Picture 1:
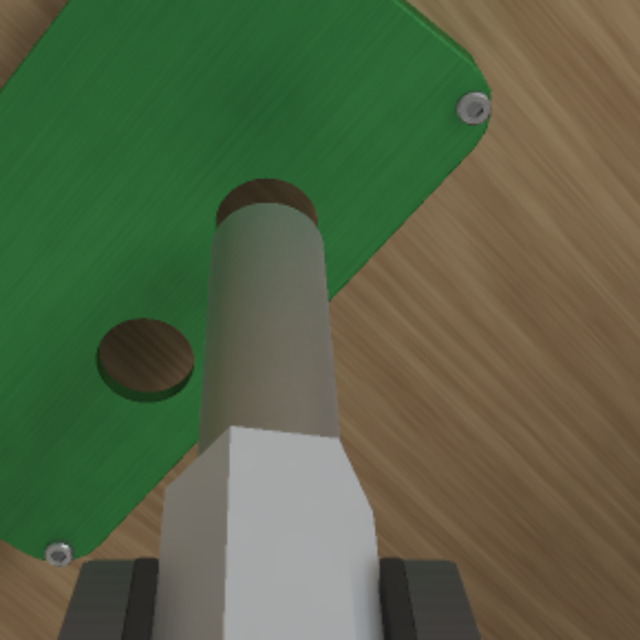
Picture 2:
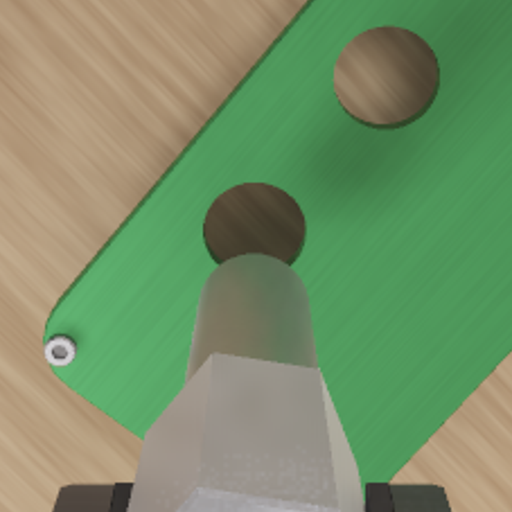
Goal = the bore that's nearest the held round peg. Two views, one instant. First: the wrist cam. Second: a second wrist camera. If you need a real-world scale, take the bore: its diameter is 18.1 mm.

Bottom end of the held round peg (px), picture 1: (267, 250)
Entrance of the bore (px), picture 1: (266, 225)
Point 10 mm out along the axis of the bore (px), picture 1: (266, 251)
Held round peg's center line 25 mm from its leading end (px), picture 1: (268, 352)
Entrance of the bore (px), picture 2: (254, 231)
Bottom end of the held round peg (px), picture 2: (253, 308)
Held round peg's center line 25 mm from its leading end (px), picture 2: (252, 364)
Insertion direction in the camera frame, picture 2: [0.00, -0.23, 0.97]
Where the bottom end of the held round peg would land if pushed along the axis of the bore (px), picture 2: (253, 259)
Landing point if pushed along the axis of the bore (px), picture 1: (267, 198)

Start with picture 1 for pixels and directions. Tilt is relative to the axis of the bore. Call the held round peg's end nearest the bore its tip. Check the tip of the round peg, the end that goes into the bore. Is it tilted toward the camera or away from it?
Toward the camera

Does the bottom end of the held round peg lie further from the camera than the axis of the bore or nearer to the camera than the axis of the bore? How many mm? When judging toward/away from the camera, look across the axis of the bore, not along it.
5 mm nearer
